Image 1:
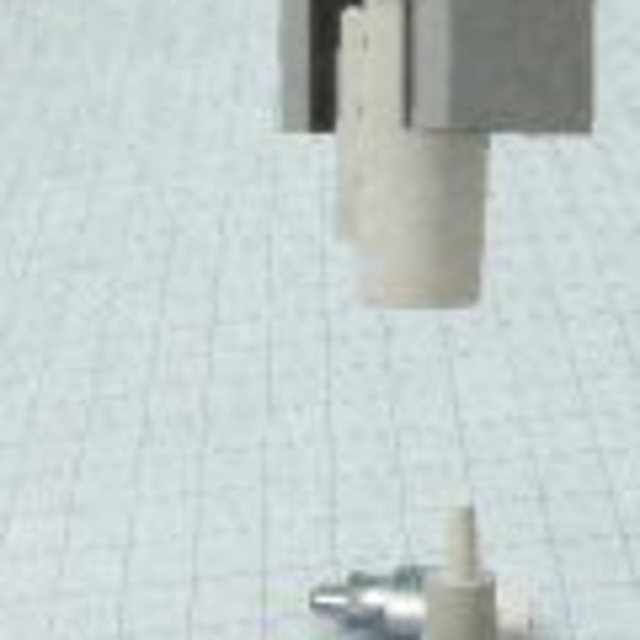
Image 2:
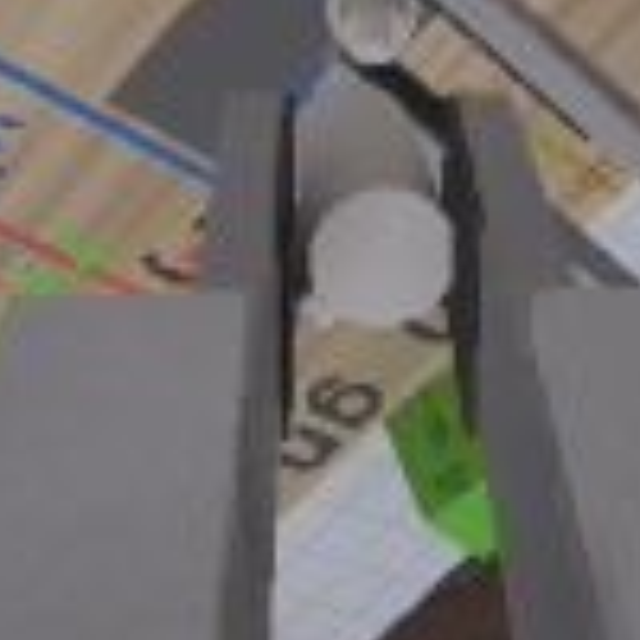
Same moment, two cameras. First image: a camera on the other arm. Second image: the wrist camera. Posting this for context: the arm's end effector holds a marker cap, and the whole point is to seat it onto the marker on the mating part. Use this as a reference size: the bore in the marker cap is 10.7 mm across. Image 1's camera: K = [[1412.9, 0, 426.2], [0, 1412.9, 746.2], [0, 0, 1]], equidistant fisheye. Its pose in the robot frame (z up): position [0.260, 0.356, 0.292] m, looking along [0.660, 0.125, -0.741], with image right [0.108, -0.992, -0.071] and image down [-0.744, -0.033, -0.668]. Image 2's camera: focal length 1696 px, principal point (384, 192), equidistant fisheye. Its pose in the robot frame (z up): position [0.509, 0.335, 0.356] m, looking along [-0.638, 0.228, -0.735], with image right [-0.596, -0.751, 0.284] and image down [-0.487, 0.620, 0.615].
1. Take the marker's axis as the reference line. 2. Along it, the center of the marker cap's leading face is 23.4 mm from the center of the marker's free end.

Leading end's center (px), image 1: (417, 298)
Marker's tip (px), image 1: (461, 503)
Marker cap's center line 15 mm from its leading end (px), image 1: (423, 164)
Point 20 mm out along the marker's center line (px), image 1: (463, 329)
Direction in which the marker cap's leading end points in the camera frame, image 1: [-0.05, 0.88, 0.47]
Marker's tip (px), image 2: (375, 51)
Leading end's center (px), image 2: (350, 141)
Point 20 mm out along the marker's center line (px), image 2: (378, 97)
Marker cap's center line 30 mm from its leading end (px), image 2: (380, 246)
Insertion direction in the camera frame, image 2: [-0.02, -0.34, 0.94]
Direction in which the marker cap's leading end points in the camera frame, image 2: [-0.11, -0.36, 0.93]
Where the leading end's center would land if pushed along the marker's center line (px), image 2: (350, 82)
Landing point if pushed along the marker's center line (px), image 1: (417, 504)
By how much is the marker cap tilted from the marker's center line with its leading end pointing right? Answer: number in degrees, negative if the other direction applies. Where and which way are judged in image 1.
-3
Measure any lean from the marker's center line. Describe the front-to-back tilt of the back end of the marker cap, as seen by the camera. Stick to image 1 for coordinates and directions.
Leaning toward the camera
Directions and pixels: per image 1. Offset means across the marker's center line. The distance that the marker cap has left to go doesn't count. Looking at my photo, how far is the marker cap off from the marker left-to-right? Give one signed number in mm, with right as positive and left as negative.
-5.1 mm
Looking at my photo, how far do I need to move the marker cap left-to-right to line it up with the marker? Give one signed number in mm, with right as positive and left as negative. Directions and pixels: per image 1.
+5.1 mm
